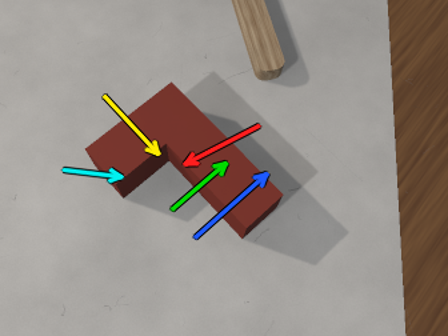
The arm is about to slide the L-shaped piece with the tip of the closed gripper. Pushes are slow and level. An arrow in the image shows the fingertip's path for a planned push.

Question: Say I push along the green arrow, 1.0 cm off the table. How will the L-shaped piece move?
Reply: It slides, and turns counterclockwise by about 20° (seen from above).
